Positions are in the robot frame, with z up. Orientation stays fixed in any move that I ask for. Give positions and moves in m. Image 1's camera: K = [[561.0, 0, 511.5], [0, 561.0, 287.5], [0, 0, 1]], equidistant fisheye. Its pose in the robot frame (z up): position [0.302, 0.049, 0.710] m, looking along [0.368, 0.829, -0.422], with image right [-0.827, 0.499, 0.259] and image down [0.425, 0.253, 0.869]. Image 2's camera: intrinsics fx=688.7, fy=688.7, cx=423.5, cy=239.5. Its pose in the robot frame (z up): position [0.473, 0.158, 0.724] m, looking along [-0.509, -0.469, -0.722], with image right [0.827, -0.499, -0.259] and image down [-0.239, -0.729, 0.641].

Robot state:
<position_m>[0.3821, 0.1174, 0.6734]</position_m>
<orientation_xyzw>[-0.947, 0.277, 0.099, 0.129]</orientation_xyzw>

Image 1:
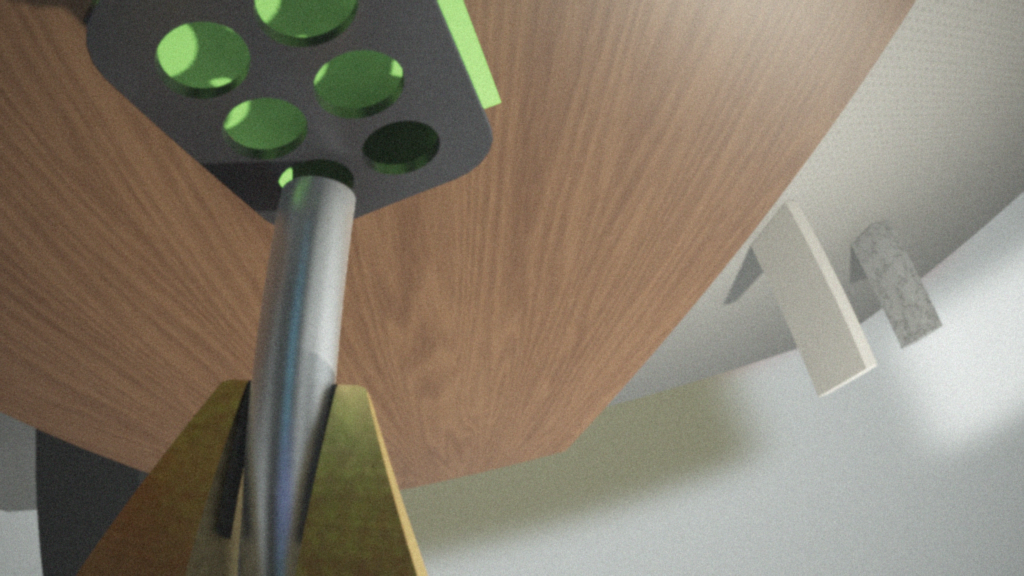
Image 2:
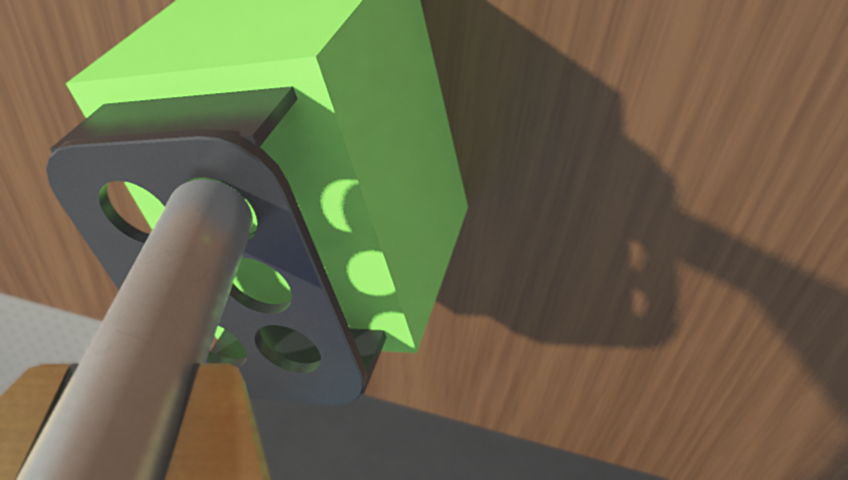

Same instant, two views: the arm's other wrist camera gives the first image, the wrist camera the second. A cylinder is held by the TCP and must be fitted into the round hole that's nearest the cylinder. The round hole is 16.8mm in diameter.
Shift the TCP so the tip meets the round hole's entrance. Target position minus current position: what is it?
[-0.0005, -0.0009, -0.0024]
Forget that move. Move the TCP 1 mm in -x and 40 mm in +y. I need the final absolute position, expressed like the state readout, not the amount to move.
[0.3811, 0.1574, 0.6734]
